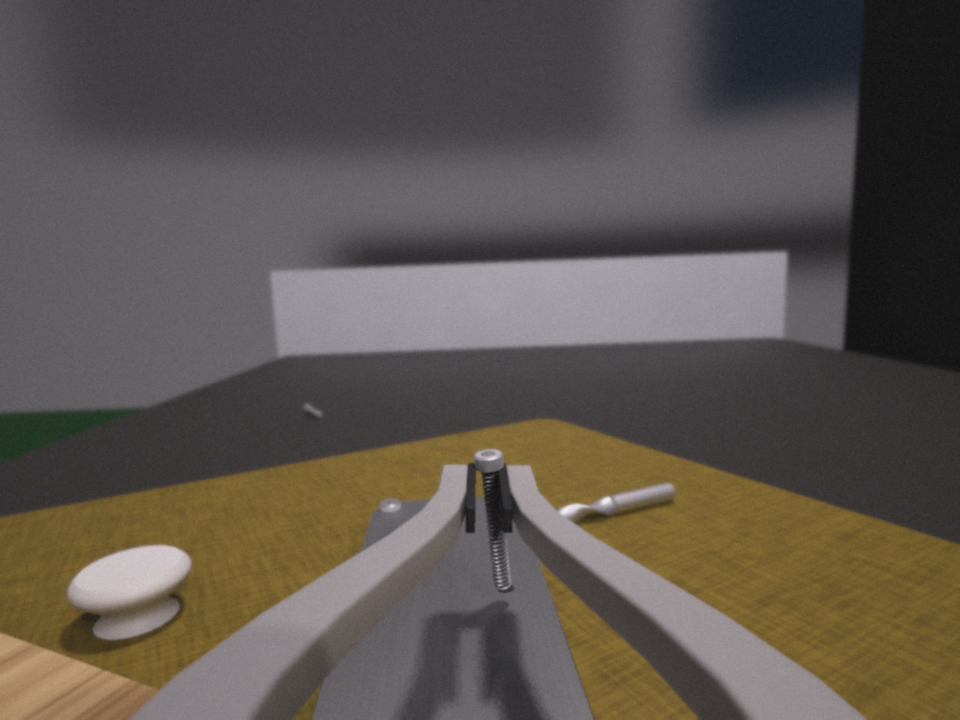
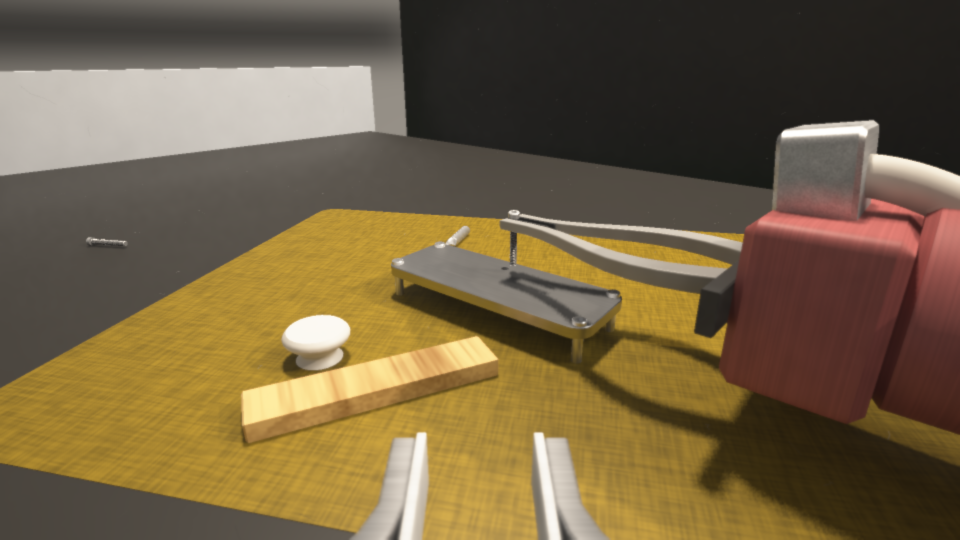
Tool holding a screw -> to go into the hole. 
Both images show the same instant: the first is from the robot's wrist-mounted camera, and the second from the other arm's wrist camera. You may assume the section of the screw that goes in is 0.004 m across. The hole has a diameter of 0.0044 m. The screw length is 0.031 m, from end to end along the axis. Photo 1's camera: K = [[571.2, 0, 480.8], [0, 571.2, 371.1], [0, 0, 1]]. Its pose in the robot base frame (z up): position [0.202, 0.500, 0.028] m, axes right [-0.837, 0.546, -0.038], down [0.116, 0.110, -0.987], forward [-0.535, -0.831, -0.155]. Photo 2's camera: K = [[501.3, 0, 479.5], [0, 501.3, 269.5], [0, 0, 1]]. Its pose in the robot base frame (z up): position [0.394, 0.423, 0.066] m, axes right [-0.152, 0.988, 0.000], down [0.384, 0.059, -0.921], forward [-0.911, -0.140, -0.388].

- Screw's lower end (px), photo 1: [502, 585]
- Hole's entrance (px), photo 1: [505, 587]
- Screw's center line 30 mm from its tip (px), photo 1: [488, 459]
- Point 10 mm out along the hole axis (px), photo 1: [503, 548]
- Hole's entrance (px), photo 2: [504, 268]
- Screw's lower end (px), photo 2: [513, 264]
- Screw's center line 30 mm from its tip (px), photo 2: [513, 214]
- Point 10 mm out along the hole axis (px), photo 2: [505, 252]
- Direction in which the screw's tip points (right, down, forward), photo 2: [0.02, 0.89, 0.46]
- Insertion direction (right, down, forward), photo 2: [0.00, 0.92, 0.39]
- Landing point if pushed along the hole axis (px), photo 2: [512, 271]
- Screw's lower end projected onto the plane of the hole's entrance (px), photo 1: [503, 603]
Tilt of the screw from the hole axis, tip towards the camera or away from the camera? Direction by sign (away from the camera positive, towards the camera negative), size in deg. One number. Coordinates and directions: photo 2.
5
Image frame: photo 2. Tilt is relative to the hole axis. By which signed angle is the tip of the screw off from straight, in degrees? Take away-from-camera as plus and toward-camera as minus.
+5°
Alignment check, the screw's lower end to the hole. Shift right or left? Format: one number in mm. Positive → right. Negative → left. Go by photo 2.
-4.6
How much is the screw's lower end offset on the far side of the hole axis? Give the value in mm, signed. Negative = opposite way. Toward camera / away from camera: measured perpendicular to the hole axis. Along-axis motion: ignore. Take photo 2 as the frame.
-4.6
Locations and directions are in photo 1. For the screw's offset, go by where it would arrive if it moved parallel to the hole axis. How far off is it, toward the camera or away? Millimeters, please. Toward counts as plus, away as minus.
+6.5 mm
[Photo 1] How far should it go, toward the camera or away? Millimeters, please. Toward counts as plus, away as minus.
-6.5 mm
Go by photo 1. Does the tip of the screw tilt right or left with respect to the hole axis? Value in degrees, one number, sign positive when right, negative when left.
4
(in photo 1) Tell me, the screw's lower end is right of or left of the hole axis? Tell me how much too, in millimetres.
Left, 0.6 mm
